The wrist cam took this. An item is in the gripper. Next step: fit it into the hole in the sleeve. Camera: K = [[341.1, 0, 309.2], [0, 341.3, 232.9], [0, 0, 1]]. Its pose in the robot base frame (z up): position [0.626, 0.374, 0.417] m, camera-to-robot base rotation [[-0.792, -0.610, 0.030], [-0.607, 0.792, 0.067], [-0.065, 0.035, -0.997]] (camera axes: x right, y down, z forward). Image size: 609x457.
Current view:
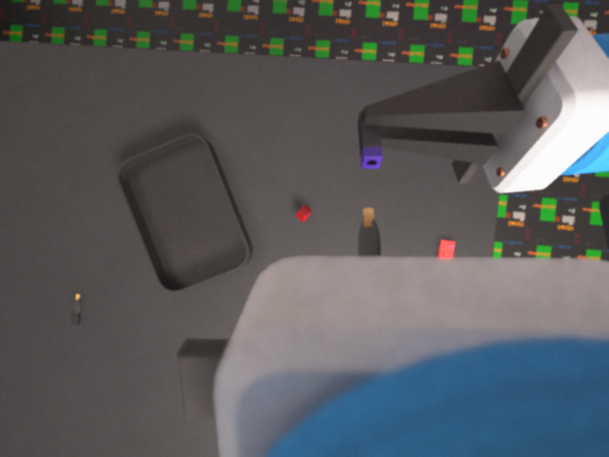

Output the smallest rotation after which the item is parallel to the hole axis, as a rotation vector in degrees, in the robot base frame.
[10, 7, 1]

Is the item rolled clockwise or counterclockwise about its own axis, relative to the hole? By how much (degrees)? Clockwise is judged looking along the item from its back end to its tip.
Hard to tell from this view: probably between 4° clockwise and 39° counterclockwise. A closer look or another angle would help.

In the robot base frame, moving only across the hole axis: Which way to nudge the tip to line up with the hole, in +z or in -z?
-z

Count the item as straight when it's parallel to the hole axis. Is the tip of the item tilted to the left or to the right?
The tip is tilted to the right.

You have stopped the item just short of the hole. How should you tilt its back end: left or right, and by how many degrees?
Right, 3°

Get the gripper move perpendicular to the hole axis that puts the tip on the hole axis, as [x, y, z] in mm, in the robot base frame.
[-5.2, -0.2, -6.0]

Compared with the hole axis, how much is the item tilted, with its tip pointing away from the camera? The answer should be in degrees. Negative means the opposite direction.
-12

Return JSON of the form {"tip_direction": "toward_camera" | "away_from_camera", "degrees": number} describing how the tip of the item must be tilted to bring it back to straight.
{"tip_direction": "away_from_camera", "degrees": 12}

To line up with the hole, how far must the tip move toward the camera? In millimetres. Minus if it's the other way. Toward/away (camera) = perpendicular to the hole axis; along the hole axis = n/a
-7.3

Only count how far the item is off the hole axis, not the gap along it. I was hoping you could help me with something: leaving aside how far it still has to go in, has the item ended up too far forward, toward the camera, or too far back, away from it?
forward

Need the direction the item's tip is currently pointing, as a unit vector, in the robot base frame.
[0.59, -0.76, -0.26]

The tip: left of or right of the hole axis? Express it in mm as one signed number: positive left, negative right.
3.2

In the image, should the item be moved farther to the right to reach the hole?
Yes

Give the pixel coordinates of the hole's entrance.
[371, 163]

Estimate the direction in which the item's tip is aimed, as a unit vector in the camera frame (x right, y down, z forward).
[0.01, -0.97, 0.23]

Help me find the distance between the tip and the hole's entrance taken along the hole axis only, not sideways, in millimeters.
27.5 mm

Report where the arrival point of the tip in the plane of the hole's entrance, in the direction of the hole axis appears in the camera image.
[363, 153]

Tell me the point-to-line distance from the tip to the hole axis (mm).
8.0 mm
